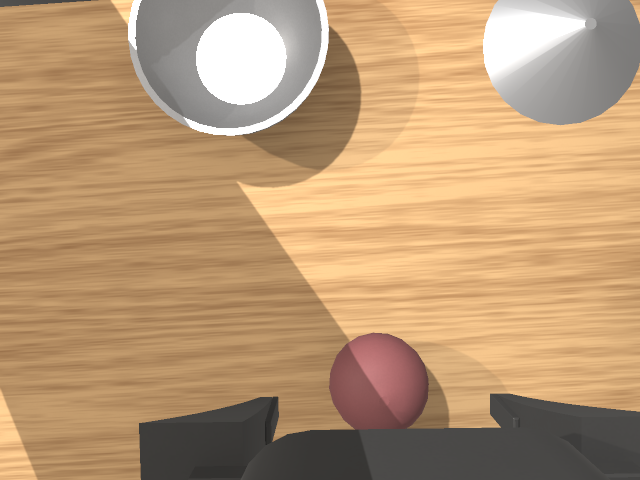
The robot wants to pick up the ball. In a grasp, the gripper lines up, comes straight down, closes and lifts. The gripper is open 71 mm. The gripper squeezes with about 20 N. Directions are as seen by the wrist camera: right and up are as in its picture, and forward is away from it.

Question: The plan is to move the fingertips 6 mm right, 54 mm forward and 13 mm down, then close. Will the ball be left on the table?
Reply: No.

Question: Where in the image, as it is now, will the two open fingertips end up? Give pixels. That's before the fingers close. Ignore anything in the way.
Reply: (302, 393) and (459, 391)

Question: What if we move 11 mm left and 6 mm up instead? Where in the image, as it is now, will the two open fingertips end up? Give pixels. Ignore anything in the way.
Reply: (247, 388) and (458, 385)

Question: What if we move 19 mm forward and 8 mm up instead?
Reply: (283, 367) and (471, 364)

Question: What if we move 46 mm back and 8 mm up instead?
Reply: (262, 440) and (558, 437)

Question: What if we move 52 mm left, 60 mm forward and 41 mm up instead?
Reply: (177, 274) and (330, 271)

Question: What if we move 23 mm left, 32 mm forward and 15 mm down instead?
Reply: (230, 414) and (404, 411)

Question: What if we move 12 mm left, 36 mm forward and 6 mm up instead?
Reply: (257, 360) and (429, 358)

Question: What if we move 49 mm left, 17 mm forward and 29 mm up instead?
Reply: (151, 313) and (341, 309)

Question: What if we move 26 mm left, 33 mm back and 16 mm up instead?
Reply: (173, 390) and (437, 386)
